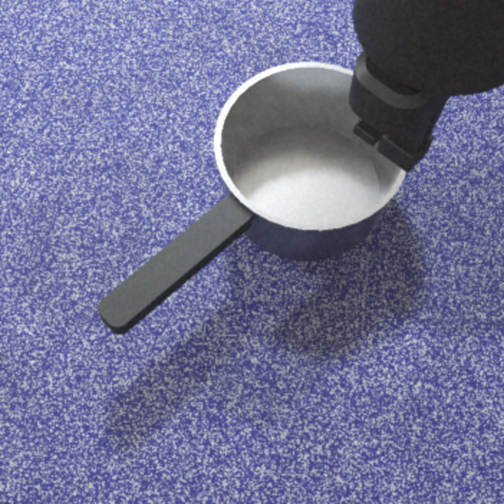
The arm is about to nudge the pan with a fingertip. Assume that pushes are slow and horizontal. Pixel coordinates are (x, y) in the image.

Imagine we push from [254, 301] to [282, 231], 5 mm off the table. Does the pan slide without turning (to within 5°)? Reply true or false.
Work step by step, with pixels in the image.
In the image, it goes mostly up.
The center of mass is at [300, 178]. Projected to the push's height, it's at [298, 193].
The push's line passes through the center of mass.
Pushing up, through the center of mass, slides it with almost no turn.
Answer: true
